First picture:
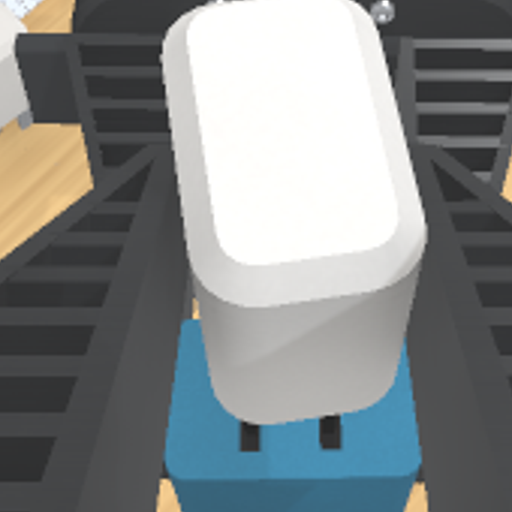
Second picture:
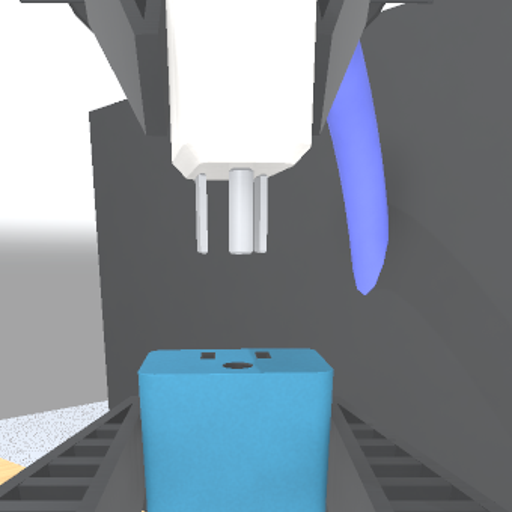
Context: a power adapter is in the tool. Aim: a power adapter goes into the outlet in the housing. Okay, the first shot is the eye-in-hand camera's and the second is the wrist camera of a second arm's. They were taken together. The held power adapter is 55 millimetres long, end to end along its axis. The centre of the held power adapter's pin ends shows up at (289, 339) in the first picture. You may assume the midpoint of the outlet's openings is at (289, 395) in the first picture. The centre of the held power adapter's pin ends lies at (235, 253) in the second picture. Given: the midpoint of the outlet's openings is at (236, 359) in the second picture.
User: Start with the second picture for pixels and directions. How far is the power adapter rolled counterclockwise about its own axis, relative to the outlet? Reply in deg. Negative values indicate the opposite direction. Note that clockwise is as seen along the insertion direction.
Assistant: +8

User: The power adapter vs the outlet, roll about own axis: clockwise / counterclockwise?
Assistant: Counterclockwise
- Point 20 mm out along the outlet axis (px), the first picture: (289, 346)
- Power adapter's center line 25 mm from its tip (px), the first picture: (288, 258)
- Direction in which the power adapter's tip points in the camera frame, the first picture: [0.00, 0.46, 0.89]
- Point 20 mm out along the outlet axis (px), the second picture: (236, 265)
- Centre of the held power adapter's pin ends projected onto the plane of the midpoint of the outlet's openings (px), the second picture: (236, 360)
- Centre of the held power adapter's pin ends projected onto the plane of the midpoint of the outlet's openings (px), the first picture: (289, 394)
